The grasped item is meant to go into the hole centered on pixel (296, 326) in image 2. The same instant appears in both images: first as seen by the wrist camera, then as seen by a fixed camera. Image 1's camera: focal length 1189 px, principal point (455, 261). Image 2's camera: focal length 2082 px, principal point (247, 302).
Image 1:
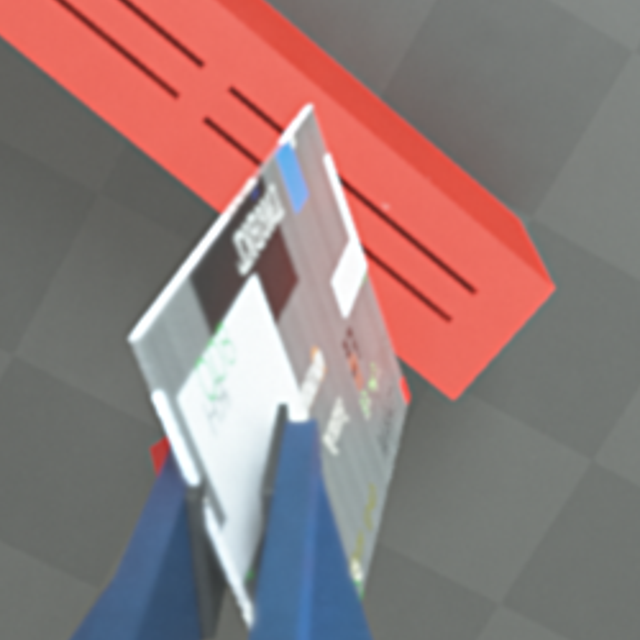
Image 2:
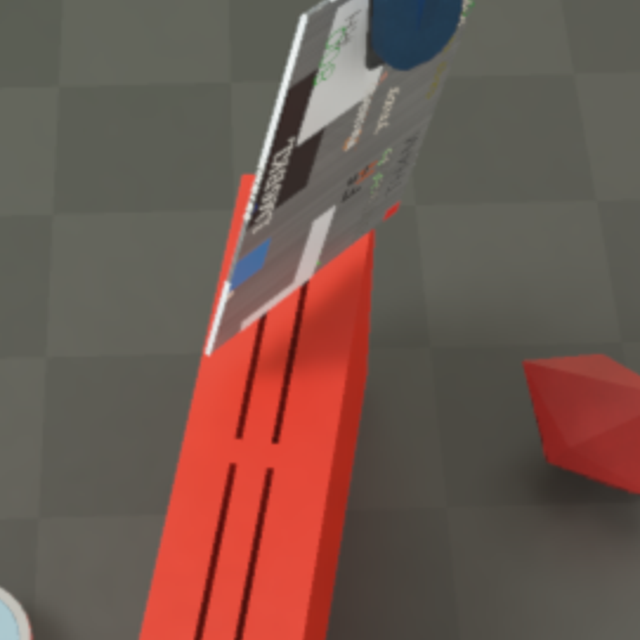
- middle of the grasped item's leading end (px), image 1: (360, 257)
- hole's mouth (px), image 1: (330, 222)
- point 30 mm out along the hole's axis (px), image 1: (319, 263)
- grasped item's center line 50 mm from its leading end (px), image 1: (301, 401)
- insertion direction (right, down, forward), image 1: [-0.05, -0.23, 0.97]
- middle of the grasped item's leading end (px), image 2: (304, 279)
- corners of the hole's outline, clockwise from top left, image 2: (312, 222), (320, 223), (279, 440), (271, 439)
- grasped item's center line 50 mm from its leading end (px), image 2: (365, 98)
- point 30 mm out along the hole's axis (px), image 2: (298, 219)
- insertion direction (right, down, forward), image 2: [0.01, 0.64, 0.77]
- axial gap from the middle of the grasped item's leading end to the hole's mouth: 5 mm
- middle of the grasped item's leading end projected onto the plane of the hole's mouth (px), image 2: (304, 298)
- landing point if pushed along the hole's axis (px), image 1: (361, 250)
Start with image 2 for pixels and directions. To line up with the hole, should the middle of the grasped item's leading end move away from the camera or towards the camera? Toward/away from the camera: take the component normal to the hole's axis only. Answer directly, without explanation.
towards
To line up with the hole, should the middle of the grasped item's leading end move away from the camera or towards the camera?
towards
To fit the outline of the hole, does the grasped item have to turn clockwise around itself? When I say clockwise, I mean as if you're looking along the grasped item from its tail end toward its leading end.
no
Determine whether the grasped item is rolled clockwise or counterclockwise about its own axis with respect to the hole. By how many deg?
clockwise, 33 degrees
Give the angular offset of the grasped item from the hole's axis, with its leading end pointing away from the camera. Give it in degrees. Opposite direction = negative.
1
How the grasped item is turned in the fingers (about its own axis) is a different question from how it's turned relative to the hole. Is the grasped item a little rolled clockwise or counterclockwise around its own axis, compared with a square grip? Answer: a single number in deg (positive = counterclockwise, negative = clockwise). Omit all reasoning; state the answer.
14
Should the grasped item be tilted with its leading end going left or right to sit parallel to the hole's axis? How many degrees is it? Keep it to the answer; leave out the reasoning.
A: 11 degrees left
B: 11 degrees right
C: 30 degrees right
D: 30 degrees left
B
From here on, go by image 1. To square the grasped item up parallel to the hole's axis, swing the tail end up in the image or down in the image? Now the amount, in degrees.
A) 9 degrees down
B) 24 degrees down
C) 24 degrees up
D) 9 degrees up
D
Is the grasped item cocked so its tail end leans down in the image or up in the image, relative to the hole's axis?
down
